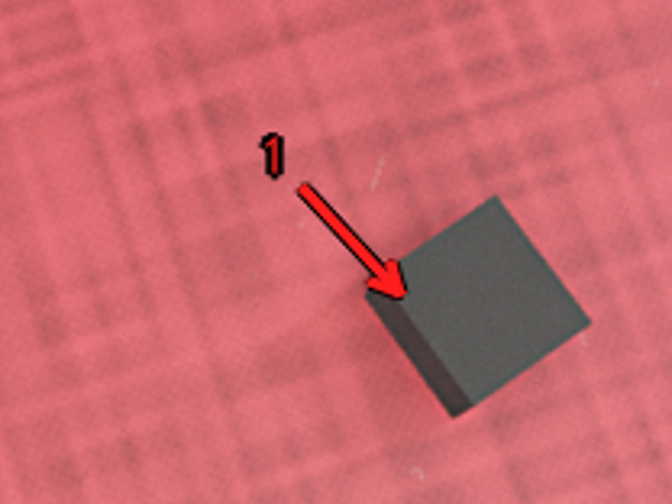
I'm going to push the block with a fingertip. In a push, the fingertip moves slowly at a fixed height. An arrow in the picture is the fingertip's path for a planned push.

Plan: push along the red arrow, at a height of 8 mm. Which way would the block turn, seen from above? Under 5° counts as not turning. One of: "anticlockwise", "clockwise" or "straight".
anticlockwise
